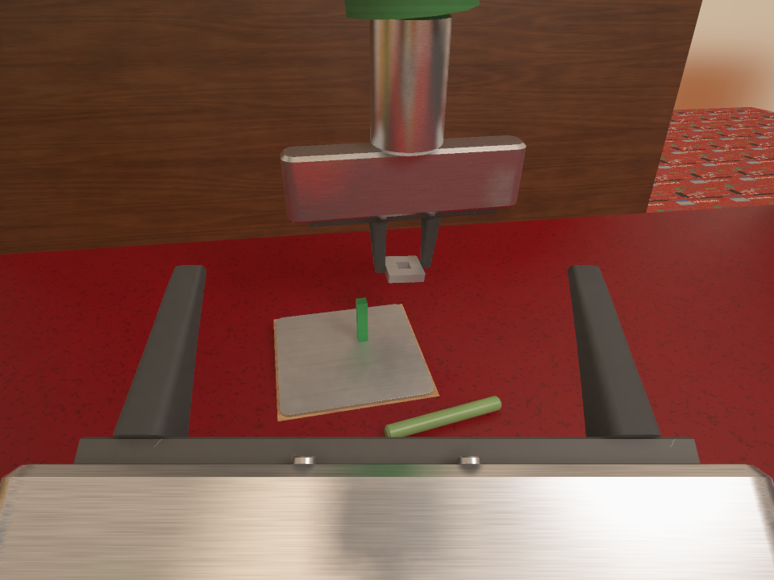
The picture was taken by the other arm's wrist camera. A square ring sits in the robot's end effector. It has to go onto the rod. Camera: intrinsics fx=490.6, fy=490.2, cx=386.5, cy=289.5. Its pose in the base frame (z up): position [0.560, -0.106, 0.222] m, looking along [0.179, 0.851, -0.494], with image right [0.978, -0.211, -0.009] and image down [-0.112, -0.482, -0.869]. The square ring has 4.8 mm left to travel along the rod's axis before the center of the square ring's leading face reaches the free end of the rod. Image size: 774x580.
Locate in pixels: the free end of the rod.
(361, 301)
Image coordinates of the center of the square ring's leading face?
(402, 272)
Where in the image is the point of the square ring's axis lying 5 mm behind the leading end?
(403, 267)
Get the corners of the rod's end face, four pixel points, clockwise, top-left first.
(355, 298), (365, 297), (367, 303), (357, 304)
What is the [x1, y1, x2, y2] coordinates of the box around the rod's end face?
[355, 297, 367, 304]
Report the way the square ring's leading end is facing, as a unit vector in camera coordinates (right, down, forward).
[-0.09, 0.83, 0.55]
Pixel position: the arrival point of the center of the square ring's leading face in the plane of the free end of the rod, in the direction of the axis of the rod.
(402, 278)
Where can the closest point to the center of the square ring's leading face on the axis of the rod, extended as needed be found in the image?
(361, 295)
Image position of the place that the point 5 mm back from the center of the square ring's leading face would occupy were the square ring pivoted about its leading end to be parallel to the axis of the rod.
(402, 267)
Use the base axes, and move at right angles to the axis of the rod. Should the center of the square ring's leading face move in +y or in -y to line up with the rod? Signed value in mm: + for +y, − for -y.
-23
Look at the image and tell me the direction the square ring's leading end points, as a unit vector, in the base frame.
[-0.08, 0.09, -0.99]
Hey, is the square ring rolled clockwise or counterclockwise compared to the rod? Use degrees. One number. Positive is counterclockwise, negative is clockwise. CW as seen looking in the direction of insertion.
-1
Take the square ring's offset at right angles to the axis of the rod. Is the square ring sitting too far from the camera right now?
Yes
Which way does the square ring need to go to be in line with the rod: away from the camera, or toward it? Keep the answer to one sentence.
It needs to go toward the camera.
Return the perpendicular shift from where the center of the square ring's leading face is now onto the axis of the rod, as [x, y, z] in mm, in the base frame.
[-35.5, -23.2, -2.0]
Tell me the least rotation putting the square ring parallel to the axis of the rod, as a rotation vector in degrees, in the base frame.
[0, -5, 0]
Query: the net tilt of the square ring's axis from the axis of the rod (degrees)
5°
